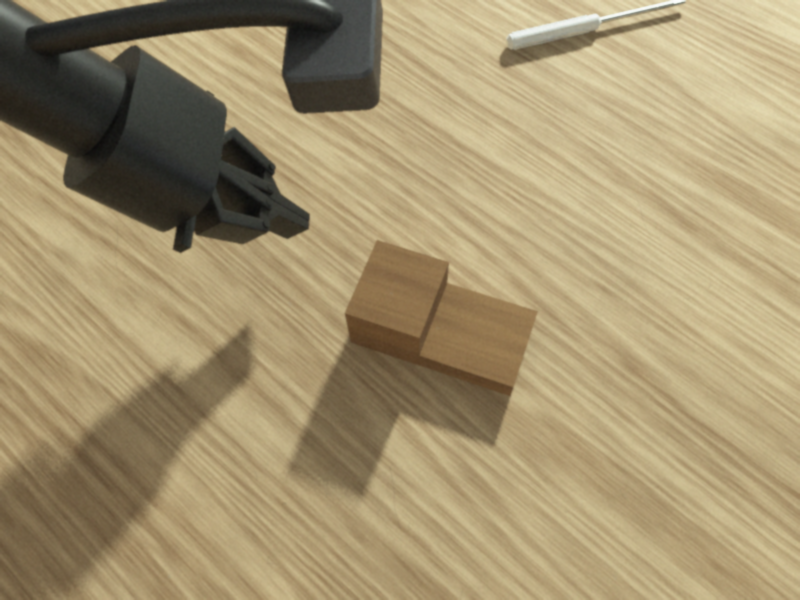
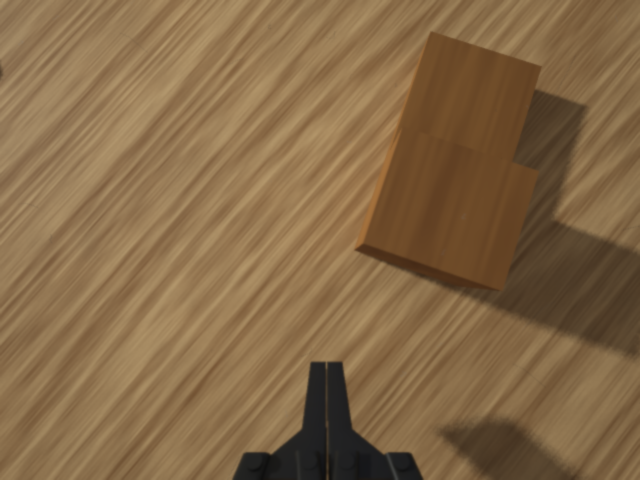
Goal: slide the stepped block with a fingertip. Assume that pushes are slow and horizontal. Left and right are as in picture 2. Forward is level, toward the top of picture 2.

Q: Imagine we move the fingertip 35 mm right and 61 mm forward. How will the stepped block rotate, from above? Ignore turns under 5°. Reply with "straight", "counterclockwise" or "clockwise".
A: straight

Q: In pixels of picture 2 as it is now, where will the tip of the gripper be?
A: (417, 217)
